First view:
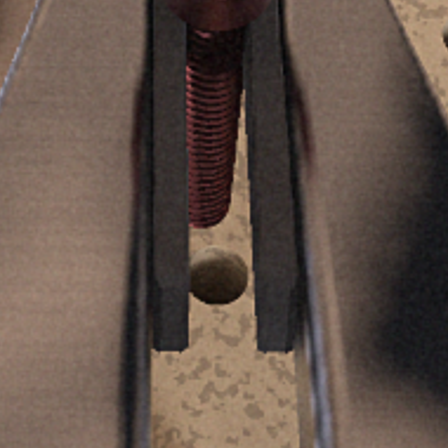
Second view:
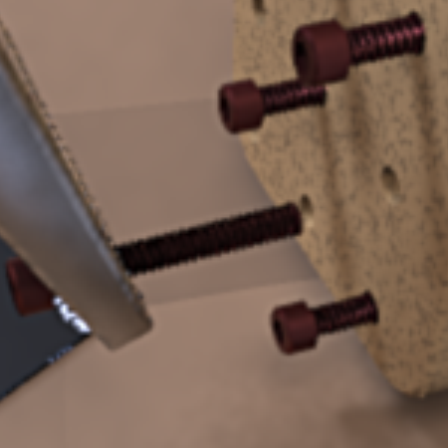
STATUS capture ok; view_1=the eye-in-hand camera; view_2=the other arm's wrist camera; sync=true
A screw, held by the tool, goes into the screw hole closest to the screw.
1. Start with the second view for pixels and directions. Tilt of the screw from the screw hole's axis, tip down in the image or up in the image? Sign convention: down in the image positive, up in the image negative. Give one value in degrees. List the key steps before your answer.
Tip at x=297, y=218
30 mm back along its center line: x=30, y=284
If it were straight, that would be at x=30, y=283
The difference has a component of 0.7 px down in the image
At about 9.65 px/mm, that's 0.7 / 9.65 = 0.1 mm
Its rear end leans asin(0.1 / 30) = 0° that way
Answer: 0

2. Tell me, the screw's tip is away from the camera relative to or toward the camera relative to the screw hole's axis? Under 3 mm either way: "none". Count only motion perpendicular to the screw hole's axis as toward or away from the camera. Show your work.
The second view: tip at x=297, y=218, screw hole at x=390, y=185
The first view: tip at x=200, y=202, screw hole at x=216, y=275
Let g be the gap along the axis, d the offset away from the second view's camera, and s the offset downward in the second view
s ≈ 1.1 mm
In the second view it looks 10.5 mm out along the axis: 0.91 g + 0.41 d = 10.5
In the first view it looks -1.5 mm across the axis (right is positive): 0.65 d - 0.76 s = -1.5
Solving: g = 12.0 mm, d = -1.0 mm
Answer: none

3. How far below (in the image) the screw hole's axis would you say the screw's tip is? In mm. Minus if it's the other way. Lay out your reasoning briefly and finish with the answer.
Tip at x=297, y=218, screw hole at x=390, y=185
Gap along the axis ≈ 12.0 mm
Pushed straight in, it lands at x=396, y=194
Its miss has a component of 10.0 px down in the image
Scale that way ≈ 9.01 px/mm
Offset = 10.0 / 9.01 = 1.1 mm
Answer: +1.1
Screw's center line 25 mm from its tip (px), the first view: x=214, y=10
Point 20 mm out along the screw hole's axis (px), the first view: x=228, y=150
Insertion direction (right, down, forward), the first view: [0.00, 0.52, 0.85]
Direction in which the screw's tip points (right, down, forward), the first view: [0.00, 0.52, 0.85]
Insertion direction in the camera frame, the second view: [0.95, -0.25, 0.20]
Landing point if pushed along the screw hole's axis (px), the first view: x=195, y=273
